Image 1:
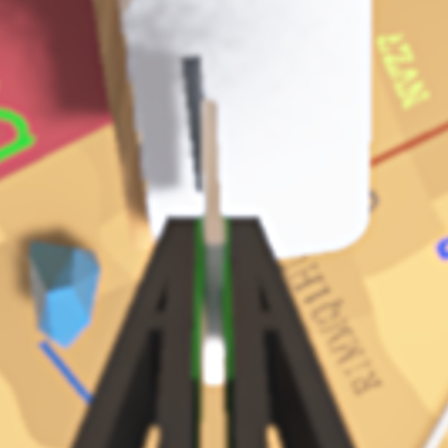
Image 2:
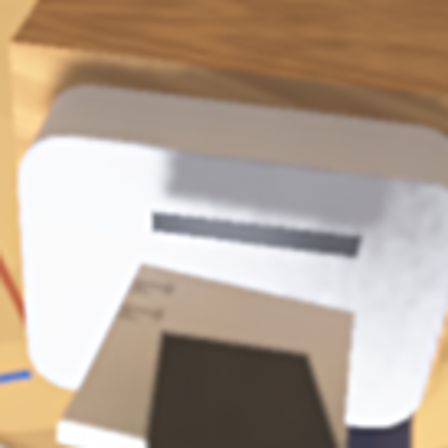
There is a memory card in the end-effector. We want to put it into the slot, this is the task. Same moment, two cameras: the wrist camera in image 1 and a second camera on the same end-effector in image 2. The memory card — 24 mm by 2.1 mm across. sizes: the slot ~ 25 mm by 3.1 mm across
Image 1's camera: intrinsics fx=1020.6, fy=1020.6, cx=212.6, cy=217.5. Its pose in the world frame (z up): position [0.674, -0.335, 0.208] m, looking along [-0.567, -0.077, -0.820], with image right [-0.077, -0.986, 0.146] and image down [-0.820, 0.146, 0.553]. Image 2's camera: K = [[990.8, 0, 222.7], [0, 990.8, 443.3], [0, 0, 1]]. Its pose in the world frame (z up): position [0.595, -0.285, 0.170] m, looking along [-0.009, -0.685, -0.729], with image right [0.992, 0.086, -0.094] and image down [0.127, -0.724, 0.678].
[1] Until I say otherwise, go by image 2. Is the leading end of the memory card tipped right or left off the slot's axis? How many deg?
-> 4° right
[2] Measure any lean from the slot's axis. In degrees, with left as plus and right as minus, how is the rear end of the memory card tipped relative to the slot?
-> +4°
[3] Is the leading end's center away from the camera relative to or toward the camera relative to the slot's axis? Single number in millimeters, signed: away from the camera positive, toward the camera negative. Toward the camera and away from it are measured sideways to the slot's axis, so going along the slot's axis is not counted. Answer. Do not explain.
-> 0.1
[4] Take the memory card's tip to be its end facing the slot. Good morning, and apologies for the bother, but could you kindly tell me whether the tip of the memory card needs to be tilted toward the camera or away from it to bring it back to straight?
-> Toward
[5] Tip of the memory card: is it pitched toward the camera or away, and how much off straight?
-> Away, 8°
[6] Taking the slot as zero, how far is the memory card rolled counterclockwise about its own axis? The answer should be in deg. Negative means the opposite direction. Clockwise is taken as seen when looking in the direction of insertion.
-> -5
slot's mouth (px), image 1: (197, 127)
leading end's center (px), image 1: (209, 167)
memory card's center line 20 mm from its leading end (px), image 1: (212, 254)
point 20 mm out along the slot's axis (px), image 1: (216, 195)
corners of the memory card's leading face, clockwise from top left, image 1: (202, 98), (217, 98), (215, 230), (202, 230)
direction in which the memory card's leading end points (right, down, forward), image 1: [-0.02, -0.62, 0.79]
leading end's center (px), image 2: (246, 293)
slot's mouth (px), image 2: (255, 234)
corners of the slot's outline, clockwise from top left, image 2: (150, 209), (362, 236), (357, 259), (149, 232)
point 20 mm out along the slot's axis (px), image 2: (241, 335)
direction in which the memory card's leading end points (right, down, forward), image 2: [0.14, -0.57, 0.81]
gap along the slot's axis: 12.2 mm
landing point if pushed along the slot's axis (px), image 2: (254, 235)
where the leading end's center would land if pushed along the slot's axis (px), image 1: (198, 128)
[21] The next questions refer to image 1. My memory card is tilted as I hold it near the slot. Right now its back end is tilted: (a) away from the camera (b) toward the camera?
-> a
